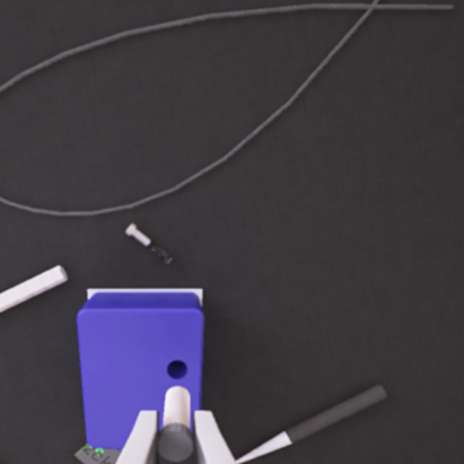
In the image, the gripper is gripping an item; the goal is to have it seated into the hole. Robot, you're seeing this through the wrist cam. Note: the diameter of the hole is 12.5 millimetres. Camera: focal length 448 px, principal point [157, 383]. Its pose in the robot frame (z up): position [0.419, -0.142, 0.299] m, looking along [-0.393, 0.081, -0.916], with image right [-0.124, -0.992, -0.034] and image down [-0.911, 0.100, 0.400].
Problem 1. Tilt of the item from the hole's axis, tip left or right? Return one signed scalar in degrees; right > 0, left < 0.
1.6
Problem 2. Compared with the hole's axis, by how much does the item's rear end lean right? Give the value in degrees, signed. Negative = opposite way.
-1.6
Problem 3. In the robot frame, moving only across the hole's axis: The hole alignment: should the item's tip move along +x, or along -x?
-x
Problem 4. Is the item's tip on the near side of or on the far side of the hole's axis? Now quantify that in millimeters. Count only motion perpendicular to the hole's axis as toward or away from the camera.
3 mm to the near side
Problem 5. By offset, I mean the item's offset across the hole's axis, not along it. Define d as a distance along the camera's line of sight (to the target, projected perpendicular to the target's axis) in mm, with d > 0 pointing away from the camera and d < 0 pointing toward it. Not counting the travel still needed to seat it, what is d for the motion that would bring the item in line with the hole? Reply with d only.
3
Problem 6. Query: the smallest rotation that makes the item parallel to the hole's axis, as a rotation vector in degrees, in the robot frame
[2, 0, 0]
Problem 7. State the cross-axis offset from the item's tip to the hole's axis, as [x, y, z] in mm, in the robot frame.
[-3.0, 0.3, 0.0]
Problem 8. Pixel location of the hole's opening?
[177, 369]
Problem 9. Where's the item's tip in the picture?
[177, 396]
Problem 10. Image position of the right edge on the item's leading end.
[188, 396]
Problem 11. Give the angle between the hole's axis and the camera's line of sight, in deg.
21.9
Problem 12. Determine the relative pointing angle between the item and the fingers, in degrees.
1.9
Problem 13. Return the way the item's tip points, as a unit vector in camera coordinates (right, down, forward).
[0.06, -0.40, 0.91]
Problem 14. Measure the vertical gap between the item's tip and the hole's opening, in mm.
44
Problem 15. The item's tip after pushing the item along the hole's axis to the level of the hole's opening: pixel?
[177, 365]
